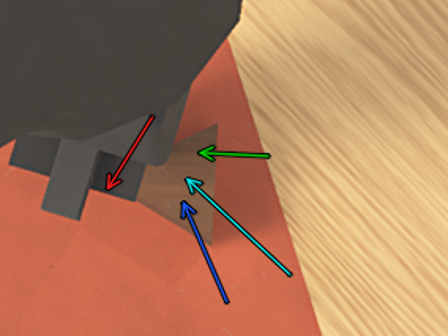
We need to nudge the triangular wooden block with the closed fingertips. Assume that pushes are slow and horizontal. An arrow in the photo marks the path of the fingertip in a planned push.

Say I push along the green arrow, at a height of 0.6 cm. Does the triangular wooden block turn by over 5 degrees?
Yes.

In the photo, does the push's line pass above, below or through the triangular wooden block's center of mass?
Above it

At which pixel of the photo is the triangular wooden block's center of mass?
(179, 184)

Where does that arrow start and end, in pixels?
From (268, 156) to (200, 152)
